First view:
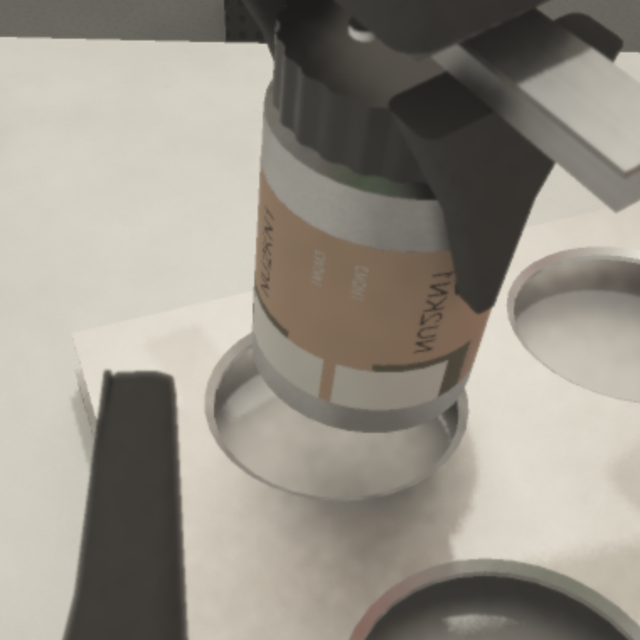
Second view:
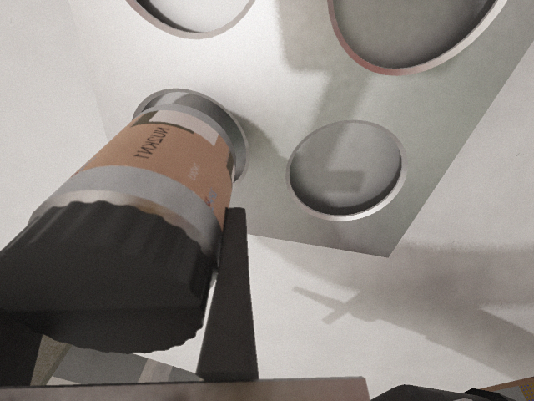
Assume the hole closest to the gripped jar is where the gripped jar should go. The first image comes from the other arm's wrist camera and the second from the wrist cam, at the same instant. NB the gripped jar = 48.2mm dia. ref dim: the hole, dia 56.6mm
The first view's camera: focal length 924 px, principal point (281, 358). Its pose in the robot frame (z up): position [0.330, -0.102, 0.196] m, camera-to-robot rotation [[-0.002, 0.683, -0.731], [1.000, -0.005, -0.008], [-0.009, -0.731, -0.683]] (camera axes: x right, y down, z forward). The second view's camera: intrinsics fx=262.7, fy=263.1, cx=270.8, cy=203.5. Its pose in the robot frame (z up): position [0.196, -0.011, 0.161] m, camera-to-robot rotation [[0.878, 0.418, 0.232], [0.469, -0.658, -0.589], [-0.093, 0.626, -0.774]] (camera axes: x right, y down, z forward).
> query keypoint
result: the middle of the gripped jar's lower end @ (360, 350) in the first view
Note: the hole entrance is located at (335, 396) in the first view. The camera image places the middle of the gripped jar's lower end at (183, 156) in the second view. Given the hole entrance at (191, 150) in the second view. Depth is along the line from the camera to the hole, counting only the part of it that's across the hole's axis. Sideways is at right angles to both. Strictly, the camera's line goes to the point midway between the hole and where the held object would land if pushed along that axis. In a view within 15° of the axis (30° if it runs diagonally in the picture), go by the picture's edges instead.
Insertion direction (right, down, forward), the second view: [0.09, -0.63, 0.77]
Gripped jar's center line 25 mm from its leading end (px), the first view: (375, 267)
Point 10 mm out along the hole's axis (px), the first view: (337, 365)
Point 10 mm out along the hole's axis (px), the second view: (184, 160)
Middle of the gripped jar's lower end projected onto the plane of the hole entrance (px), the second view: (193, 142)
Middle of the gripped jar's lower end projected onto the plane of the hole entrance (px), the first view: (357, 395)
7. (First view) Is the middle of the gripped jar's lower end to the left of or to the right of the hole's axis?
Right
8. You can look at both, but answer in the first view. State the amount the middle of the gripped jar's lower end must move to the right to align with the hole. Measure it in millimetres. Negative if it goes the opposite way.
-5.0
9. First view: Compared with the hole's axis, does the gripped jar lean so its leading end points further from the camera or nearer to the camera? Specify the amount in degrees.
4.8° further
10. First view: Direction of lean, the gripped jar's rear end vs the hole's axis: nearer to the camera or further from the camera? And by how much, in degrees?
4.8° nearer
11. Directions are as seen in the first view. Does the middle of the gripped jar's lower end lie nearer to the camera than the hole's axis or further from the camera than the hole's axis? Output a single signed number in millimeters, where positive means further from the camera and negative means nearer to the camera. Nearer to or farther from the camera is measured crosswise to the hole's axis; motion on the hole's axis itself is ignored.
0.6
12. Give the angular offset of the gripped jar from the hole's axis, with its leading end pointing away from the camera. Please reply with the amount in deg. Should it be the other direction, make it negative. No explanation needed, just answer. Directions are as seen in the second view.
4.9
